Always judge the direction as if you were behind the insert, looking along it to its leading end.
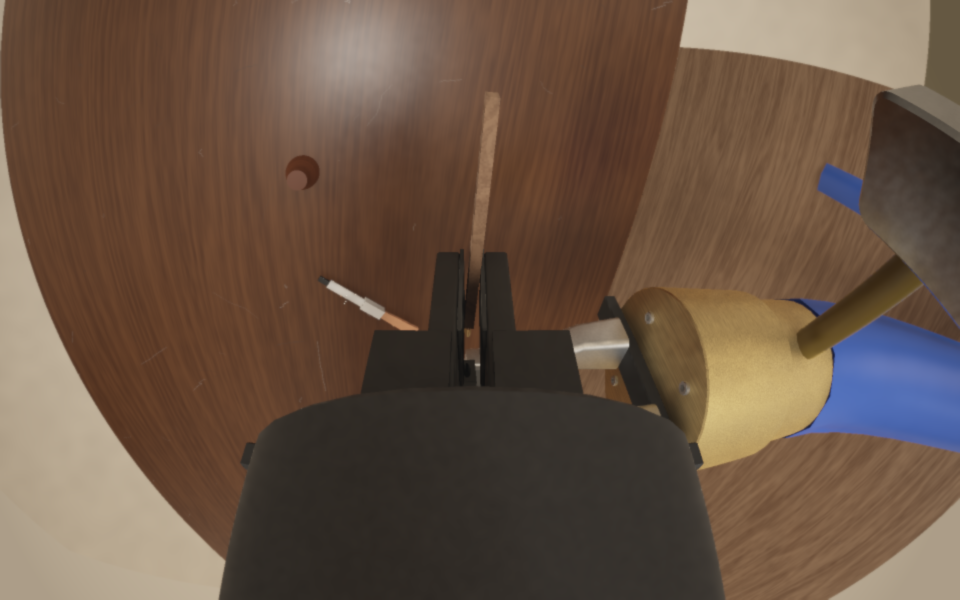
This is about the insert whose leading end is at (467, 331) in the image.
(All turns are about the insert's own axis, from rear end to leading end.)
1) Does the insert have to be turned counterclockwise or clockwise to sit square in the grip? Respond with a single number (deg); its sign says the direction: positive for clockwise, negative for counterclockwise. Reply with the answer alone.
0
